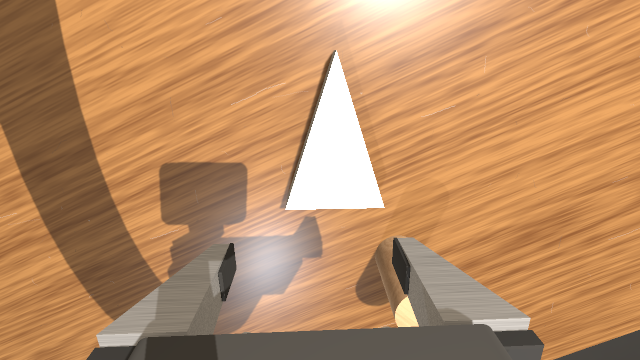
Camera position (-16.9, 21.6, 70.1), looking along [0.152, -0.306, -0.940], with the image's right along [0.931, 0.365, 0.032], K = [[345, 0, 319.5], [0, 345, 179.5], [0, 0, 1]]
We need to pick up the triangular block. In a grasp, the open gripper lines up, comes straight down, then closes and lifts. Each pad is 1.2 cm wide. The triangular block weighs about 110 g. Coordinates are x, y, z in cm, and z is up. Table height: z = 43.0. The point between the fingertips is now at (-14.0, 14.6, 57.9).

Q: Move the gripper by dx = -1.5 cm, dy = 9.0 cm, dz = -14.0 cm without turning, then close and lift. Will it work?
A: No.
